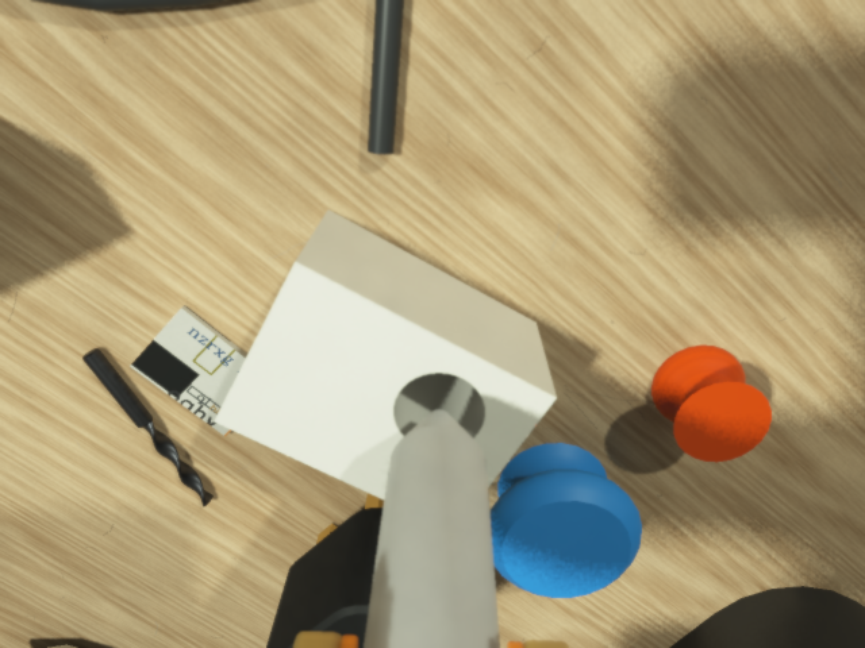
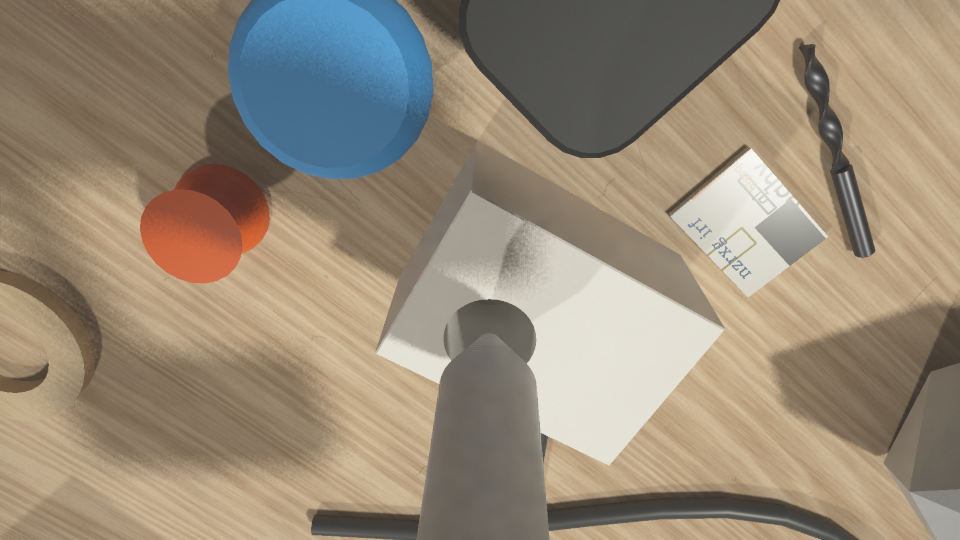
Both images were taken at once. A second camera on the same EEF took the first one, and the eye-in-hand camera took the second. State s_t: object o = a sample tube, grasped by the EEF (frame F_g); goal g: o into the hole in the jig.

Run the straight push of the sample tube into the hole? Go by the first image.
Yes. It's lined up and straight, so guide it straight in.
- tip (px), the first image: (439, 418)
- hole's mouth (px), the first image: (439, 413)
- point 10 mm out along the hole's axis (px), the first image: (438, 440)
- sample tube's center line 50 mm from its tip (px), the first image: (433, 617)
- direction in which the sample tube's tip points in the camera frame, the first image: [0.03, -0.42, 0.91]
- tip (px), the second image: (489, 342)
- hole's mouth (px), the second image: (489, 340)
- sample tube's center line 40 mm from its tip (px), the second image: (485, 482)
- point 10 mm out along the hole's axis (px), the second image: (489, 367)
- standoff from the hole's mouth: 0.2 cm
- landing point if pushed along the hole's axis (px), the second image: (489, 338)
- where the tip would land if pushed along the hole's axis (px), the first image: (439, 414)
